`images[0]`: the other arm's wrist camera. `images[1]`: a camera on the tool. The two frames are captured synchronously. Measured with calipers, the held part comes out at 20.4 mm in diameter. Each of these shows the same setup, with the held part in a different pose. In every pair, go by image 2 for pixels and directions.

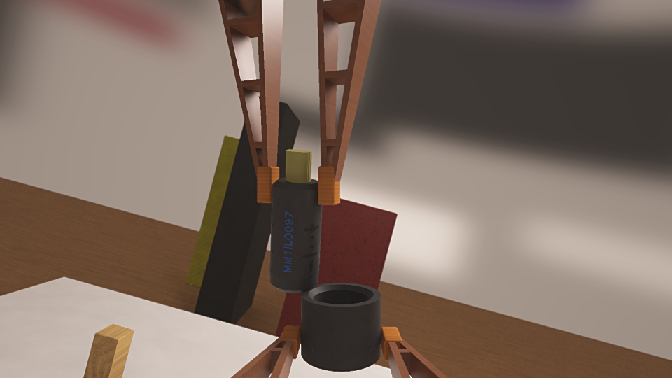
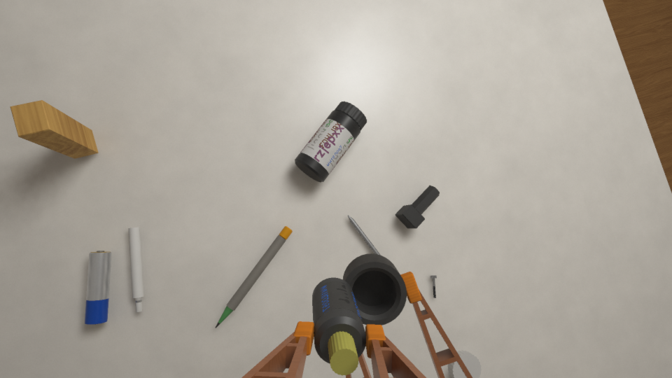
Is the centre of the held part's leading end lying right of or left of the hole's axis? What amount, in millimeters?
21 mm left

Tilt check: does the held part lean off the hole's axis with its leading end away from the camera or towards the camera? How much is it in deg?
8° towards
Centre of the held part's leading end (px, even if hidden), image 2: (332,295)
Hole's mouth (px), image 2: (374,294)
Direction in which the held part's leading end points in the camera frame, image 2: [-0.08, -0.14, 0.99]

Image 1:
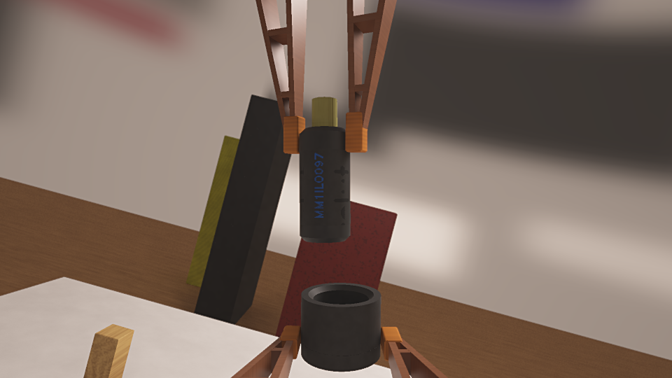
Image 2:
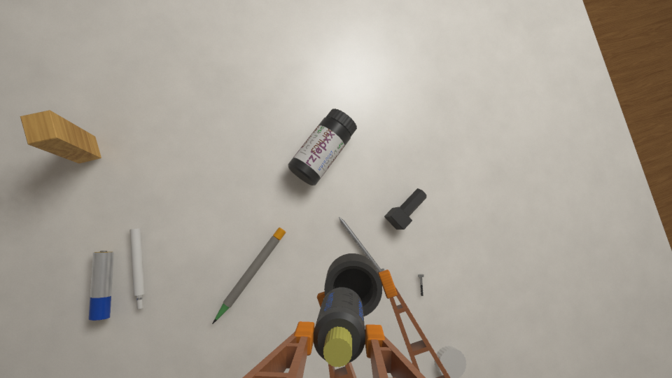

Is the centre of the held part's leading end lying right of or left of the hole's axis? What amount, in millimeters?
6 mm left

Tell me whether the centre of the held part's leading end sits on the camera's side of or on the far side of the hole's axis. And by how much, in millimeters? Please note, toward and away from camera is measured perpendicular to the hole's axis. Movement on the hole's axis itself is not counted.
3 mm to the far side

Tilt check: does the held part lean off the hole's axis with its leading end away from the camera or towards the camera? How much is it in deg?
2° away
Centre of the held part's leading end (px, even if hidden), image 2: (342,306)
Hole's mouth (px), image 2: (353,289)
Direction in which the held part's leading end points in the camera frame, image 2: [0.05, 0.02, 1.00]

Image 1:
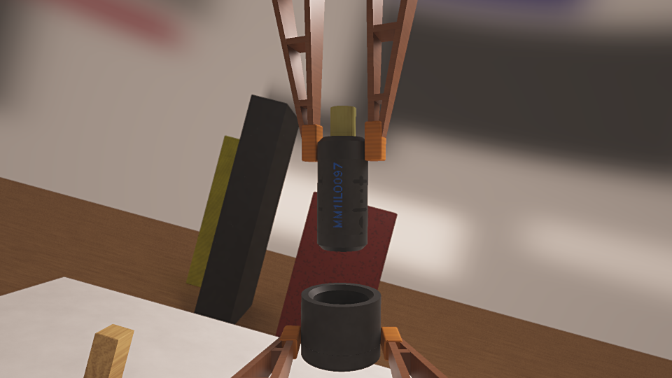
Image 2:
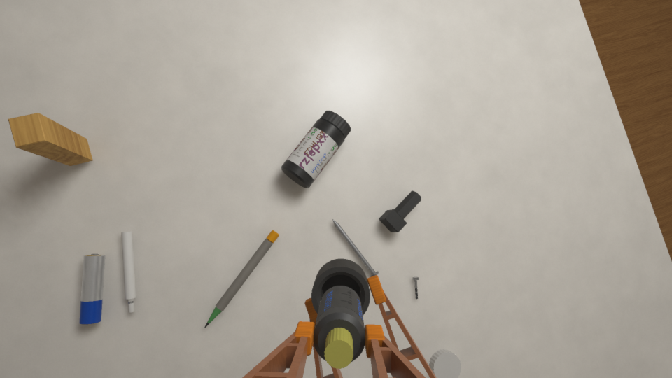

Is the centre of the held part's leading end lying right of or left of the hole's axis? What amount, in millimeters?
0 mm

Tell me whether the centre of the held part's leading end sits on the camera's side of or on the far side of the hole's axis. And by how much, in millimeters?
1 mm to the camera's side

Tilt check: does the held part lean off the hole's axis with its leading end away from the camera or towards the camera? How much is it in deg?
0°
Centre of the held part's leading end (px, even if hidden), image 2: (340,304)
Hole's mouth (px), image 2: (340,296)
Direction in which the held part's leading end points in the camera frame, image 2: [0.02, 0.00, 1.00]

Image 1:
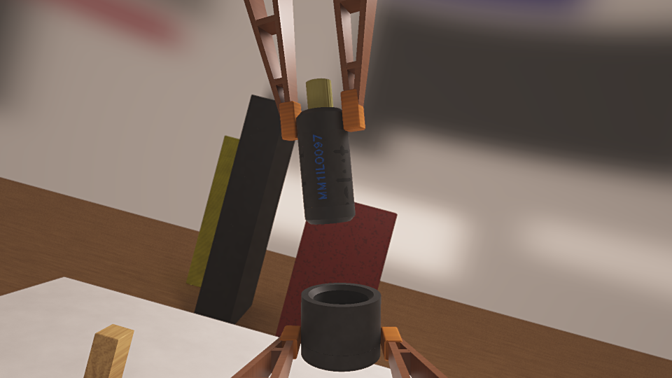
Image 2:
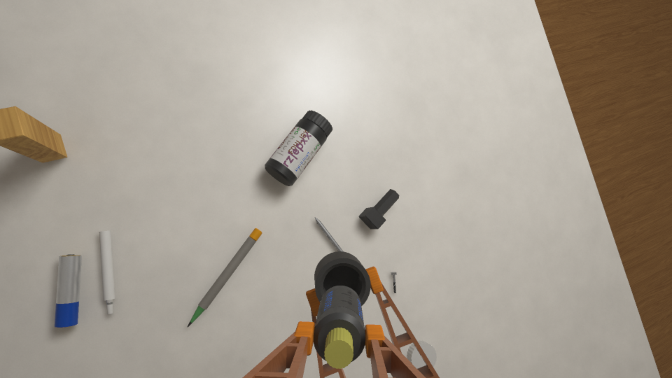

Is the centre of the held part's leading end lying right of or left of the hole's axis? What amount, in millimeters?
4 mm left

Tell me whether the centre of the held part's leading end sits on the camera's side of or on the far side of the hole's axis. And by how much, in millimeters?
1 mm to the far side
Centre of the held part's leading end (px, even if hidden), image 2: (340,304)
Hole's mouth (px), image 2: (343,286)
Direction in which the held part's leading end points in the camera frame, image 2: [0.02, 0.00, 1.00]
